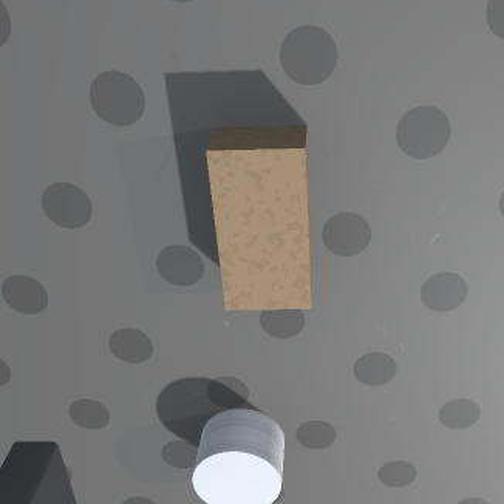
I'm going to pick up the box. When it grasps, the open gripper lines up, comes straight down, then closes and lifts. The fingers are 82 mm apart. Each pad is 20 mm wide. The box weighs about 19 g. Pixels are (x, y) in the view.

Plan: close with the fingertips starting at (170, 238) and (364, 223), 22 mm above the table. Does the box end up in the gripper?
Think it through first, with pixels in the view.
Way in: clear.
The fingers overlap it by 5 mm from their tips.
Width at the pads: 38 mm
Once gripped, the pads press on it head-on.
Weight: about 19 g
Center of mass: (264, 220), 1 mm horizontally from the middle of where it's gripped
The pads can hold that.
Answer: Yes
